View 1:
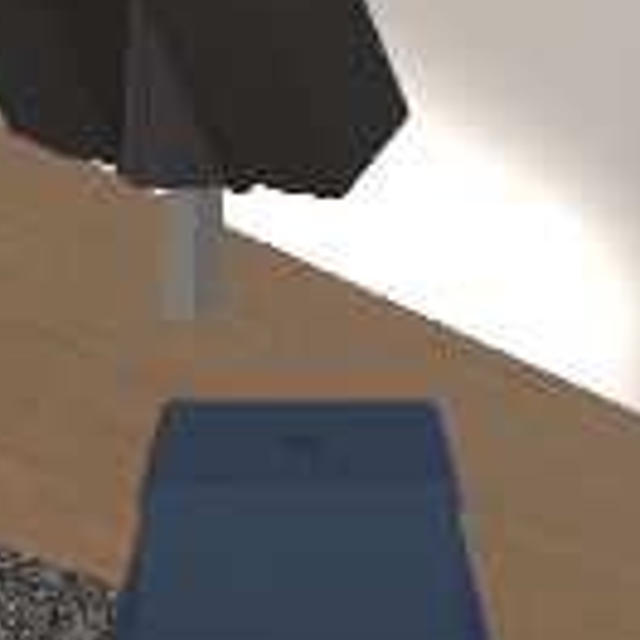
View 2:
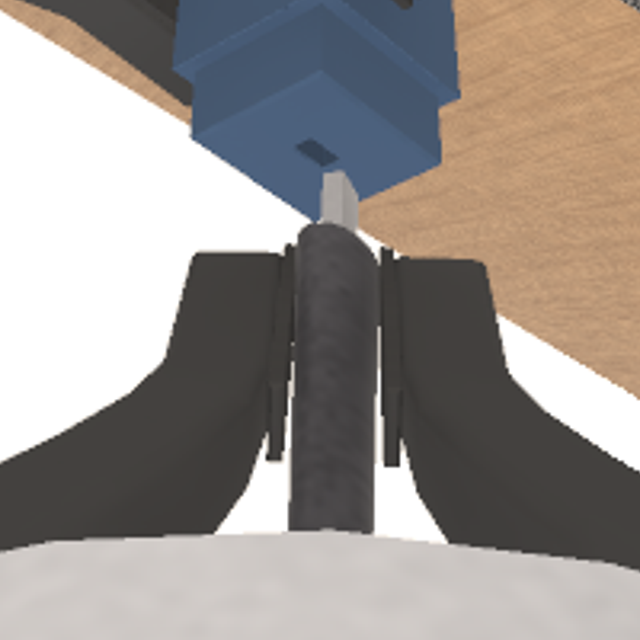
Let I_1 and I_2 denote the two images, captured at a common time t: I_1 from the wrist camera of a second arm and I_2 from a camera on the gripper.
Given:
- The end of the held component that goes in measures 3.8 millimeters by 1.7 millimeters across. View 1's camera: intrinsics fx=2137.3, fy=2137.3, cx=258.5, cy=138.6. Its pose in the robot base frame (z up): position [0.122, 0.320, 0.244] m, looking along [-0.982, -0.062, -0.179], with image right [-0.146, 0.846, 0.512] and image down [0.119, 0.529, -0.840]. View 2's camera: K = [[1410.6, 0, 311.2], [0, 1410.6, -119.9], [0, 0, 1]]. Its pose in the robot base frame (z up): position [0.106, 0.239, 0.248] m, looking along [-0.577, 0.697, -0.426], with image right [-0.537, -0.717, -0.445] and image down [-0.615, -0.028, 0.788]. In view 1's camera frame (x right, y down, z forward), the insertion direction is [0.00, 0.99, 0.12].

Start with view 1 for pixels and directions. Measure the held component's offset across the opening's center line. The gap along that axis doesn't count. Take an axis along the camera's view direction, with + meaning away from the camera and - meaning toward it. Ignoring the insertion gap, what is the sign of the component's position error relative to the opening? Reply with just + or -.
-
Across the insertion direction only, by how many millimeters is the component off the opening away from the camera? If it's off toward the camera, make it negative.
-3.1 mm
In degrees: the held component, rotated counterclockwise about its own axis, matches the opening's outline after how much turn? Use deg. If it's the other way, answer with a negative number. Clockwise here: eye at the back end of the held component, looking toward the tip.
20
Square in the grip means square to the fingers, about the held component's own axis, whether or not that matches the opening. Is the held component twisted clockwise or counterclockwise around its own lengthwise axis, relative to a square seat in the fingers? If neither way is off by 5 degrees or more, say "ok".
Counterclockwise
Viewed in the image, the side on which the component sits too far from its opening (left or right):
Left
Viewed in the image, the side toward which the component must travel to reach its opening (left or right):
Right
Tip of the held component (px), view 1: [190, 313]
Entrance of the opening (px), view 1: [300, 439]
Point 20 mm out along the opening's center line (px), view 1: [301, 35]
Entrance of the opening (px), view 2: [317, 154]
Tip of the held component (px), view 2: [340, 184]
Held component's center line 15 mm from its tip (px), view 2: [335, 360]
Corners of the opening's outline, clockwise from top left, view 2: [293, 148], [310, 139], [340, 161], [322, 169]
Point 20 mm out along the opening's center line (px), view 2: [315, 370]
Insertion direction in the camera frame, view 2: [0.01, -0.69, 0.72]
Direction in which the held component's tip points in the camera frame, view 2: [0.04, -0.71, 0.71]
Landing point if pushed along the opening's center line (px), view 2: [340, 114]
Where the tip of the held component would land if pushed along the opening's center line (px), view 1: [191, 456]
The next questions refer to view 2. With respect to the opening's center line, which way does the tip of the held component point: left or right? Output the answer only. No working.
Right
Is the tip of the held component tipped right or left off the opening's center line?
Right
